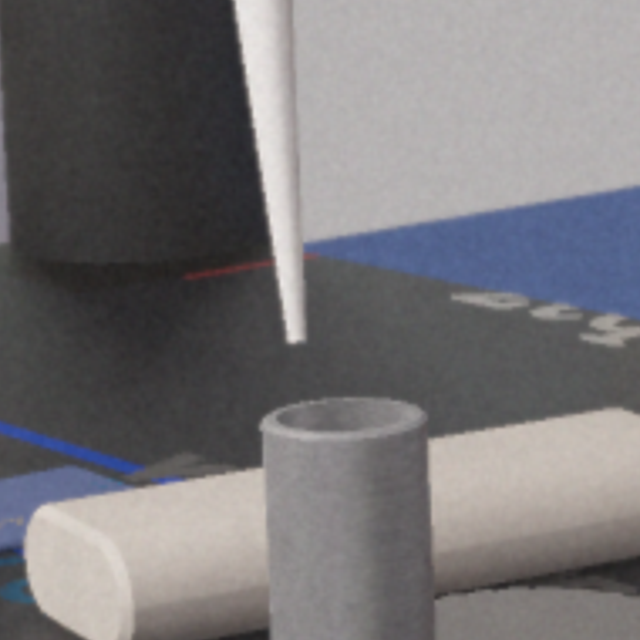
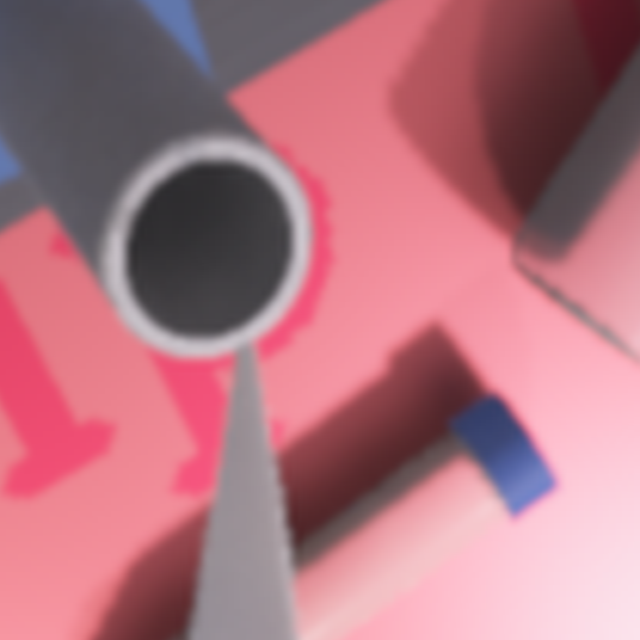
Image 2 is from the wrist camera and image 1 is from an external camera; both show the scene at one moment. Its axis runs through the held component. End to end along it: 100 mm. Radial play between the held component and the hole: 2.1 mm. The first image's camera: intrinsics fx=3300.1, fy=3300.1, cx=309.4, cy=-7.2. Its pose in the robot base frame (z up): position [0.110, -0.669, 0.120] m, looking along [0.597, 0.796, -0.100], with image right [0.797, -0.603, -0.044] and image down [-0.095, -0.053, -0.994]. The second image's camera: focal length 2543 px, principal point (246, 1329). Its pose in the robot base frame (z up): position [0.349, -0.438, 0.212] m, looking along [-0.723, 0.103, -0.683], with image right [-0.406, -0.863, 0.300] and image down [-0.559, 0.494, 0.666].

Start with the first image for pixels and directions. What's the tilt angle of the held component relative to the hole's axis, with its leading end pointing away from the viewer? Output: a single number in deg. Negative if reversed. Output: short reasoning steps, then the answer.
If it were straight, the held component would be seen about 78° from end-on
It's seen about 95° from end-on
Its tail end leans 95 - 78 = 17° away from the viewer, so its leading end points toward the viewer
Final answer: -17
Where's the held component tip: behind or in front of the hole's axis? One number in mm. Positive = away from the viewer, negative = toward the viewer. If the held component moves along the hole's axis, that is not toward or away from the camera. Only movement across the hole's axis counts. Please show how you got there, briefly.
The first image: leading end at (297, 341), hole at (344, 415)
The second image: leading end at (246, 352), hole at (209, 251)
Let g be the gap along the axis, d the offset away from the first image's camera, and s the offset to the right in the first image
s ≈ -3.6 mm
In the first image it looks 6.2 mm out along the axis: 0.97 g + 0.23 d = 6.2
In the second image it looks 5.8 mm out along the axis: 0.45 g - 0.66 d - 0.6 s = 5.8
Solving: g = 6.6 mm, d = -1.0 mm
Final answer: -1.0
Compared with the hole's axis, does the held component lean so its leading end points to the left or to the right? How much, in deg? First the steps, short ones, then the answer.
Leading end at (297, 341)
20 mm back along its center line: (274, 104)
If it were straight, that would be at (287, 102)
The difference has a component of 13.3 px to the left
At about 12.04 px/mm, that's 13.3 / 12.04 = 1.1 mm
Its tail end leans asin(1.1 / 20) = 3° that way, so its leading end points to the right
Final answer: 3 deg right
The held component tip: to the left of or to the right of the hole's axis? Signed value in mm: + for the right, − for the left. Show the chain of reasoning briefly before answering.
Leading end at (297, 341), hole at (344, 415)
Gap along the axis ≈ 6.6 mm
Pushed straight in, it lands at (301, 420)
Its miss has a component of 43.2 px to the left
Scale that way ≈ 12.03 px/mm
Offset = 43.2 / 12.03 = 3.6 mm
Final answer: -3.6
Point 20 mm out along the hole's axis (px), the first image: (333, 178)
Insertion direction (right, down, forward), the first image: [0.04, 0.99, 0.10]
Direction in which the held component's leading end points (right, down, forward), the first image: [0.10, 0.98, -0.20]
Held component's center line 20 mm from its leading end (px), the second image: (246, 501)
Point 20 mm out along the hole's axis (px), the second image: (311, 383)
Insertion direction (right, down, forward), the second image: [-0.30, -0.67, 0.68]
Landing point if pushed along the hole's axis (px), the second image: (214, 310)
